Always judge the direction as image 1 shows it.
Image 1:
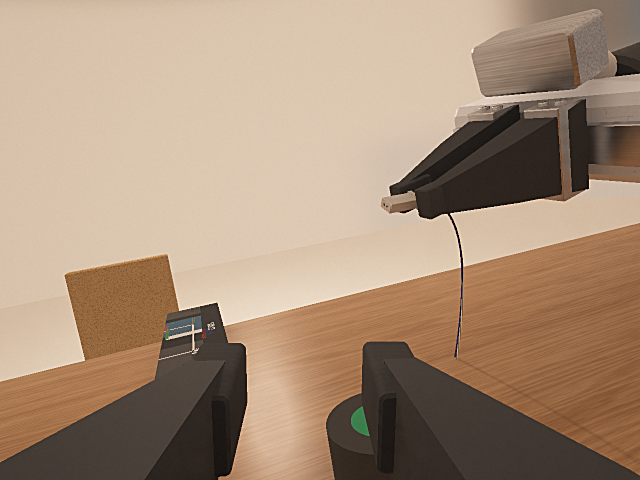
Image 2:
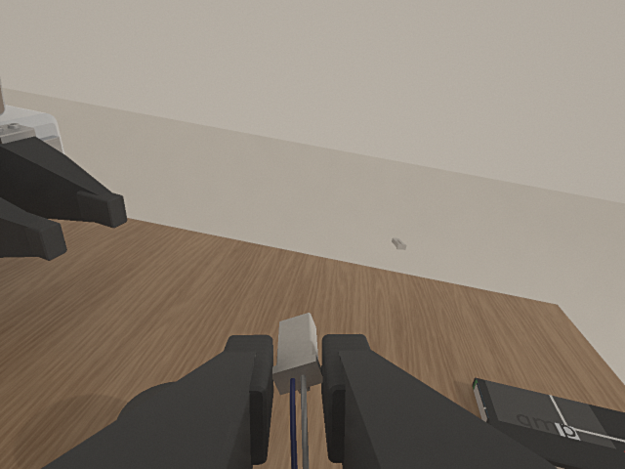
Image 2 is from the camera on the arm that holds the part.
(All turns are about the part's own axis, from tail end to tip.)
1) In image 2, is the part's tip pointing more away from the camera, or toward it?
away

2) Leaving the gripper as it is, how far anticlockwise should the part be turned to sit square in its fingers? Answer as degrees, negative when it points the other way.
+19

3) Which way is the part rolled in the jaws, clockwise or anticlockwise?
clockwise
